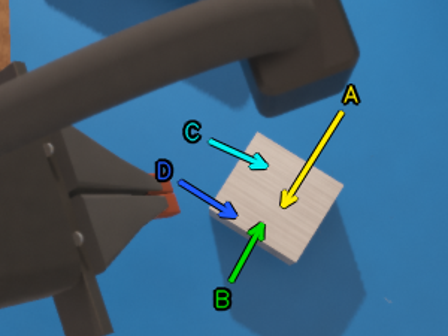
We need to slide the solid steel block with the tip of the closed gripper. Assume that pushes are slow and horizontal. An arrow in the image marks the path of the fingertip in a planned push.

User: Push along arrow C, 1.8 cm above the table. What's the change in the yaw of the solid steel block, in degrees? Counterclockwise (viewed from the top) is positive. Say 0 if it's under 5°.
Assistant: -16

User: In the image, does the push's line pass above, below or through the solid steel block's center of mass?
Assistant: Above it

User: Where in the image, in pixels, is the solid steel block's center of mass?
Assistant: [274, 200]
